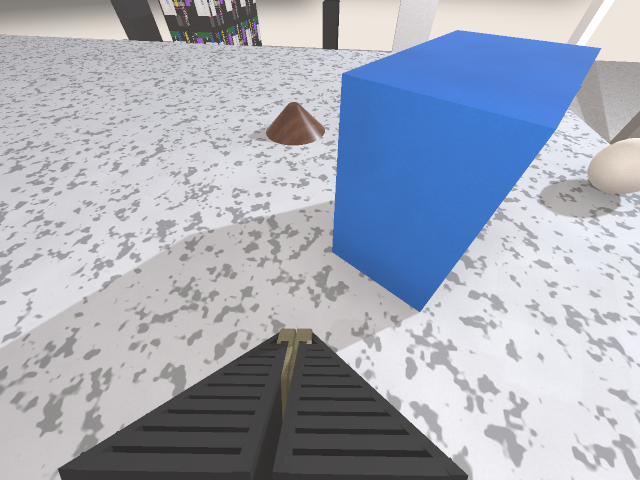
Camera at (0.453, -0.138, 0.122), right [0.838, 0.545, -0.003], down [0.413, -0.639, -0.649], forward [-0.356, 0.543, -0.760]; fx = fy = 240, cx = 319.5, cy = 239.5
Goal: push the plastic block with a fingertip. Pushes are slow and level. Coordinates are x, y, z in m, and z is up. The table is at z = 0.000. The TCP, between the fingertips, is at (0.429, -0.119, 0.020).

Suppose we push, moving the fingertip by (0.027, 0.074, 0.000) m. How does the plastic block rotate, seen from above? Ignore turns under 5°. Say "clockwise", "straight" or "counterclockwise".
counterclockwise
